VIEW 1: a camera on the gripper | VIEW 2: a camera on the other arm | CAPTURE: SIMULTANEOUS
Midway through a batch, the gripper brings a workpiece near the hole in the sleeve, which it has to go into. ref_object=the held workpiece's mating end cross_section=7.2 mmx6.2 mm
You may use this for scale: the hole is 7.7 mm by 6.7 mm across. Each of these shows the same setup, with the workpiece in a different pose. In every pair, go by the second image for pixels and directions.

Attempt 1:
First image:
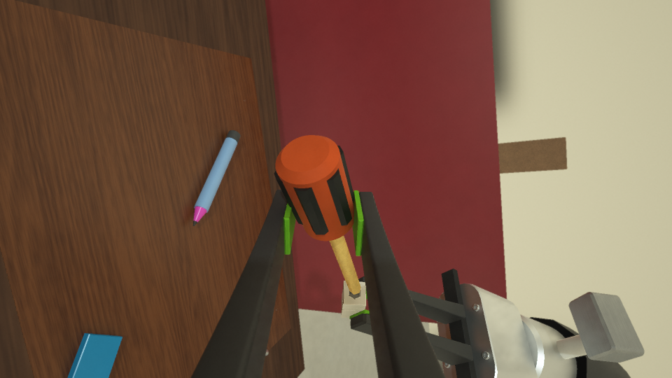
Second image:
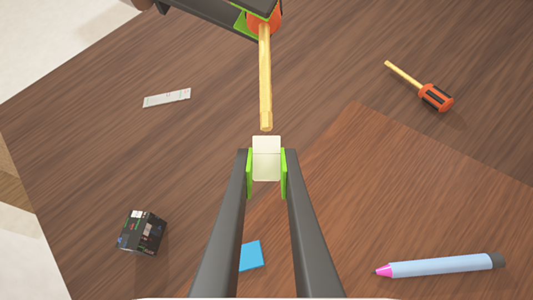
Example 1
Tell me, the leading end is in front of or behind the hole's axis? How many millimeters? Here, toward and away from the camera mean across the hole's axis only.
0 mm
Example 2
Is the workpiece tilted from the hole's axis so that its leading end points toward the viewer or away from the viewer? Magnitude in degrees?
13 degrees toward
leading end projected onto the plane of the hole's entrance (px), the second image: [266, 138]
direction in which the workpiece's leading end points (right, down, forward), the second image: [0.02, 0.93, -0.36]
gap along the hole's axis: 5 mm

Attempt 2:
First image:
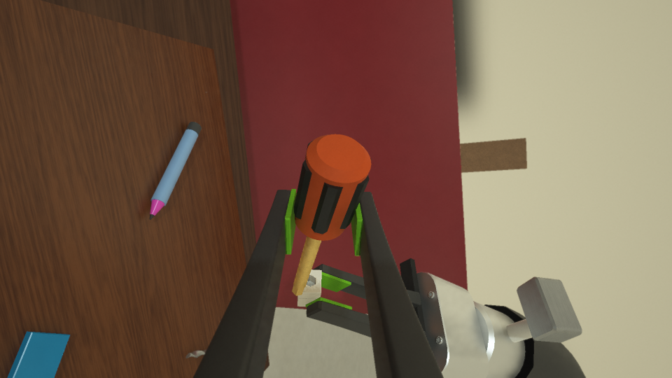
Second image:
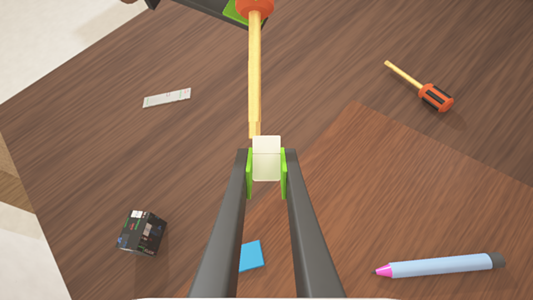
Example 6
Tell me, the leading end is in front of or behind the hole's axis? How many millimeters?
7 mm behind
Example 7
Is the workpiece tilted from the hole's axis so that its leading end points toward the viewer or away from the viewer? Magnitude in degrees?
6 degrees away
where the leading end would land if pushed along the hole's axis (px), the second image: [254, 140]
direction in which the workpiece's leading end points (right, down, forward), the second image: [0.00, 1.00, -0.04]
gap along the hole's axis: 1 mm
